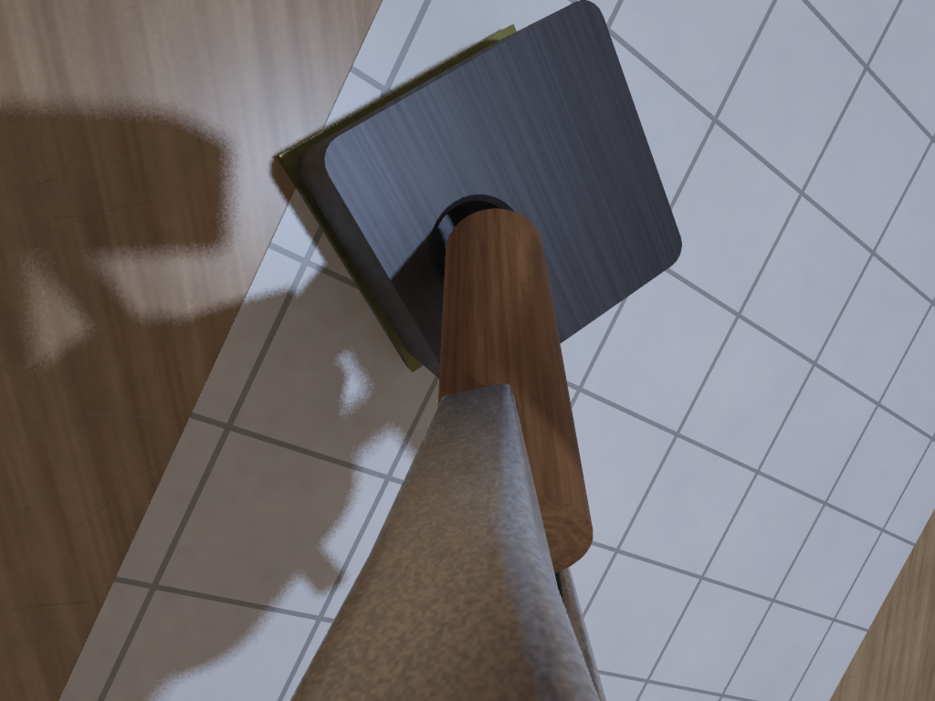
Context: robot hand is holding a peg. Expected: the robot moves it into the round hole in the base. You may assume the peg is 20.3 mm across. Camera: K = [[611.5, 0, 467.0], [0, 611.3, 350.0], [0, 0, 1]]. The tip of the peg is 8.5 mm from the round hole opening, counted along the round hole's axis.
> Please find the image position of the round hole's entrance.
(478, 248)
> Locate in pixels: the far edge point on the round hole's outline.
(519, 258)
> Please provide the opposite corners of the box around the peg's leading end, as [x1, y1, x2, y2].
[445, 208, 542, 292]
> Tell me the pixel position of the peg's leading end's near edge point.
(449, 236)
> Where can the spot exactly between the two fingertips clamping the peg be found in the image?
(503, 459)
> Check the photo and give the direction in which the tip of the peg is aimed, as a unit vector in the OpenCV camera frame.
[0.00, -0.66, 0.75]
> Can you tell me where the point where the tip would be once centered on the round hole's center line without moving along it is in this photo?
(494, 252)
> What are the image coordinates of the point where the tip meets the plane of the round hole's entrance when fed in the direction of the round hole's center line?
(478, 248)
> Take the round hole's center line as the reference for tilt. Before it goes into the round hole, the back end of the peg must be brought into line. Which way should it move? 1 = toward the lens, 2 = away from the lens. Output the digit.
2
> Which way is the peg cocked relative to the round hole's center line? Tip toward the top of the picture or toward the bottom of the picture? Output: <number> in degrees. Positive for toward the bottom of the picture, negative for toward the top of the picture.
-31
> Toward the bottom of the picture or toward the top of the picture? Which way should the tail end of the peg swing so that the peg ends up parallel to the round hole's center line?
Up
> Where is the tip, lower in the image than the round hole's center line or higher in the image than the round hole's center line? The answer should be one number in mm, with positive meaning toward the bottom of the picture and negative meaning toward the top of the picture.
0.1
